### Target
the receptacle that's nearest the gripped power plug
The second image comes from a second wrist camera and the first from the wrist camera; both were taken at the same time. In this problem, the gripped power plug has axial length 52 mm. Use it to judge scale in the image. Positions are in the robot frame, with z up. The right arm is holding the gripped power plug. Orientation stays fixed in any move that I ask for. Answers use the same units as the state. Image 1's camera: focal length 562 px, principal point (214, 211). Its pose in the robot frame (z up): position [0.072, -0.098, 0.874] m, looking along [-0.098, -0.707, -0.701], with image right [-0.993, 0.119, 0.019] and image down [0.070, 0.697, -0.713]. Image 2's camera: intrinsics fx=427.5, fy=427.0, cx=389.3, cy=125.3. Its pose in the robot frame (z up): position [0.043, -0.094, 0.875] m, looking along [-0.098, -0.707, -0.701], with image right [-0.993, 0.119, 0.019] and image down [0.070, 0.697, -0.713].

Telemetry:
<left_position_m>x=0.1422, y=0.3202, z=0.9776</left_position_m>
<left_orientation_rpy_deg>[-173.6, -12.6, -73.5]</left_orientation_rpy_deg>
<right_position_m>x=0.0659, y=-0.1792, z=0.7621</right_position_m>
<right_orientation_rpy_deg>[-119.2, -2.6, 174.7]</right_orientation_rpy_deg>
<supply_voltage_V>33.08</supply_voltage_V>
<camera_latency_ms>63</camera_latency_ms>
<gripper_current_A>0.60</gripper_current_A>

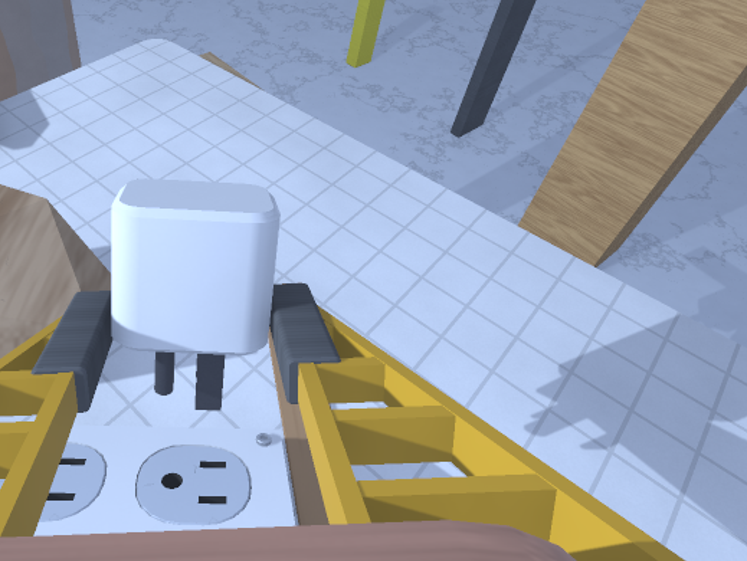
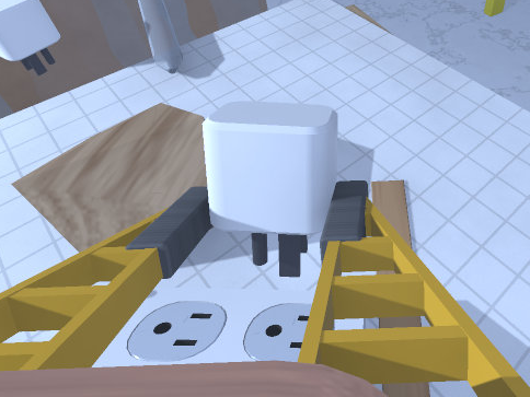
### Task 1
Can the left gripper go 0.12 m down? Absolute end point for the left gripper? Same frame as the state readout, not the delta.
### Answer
x=0.1422, y=0.3202, z=0.8576
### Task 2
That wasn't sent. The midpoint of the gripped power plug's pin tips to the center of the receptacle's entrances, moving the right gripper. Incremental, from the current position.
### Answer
x=-0.0003, y=0.0113, z=-0.0283
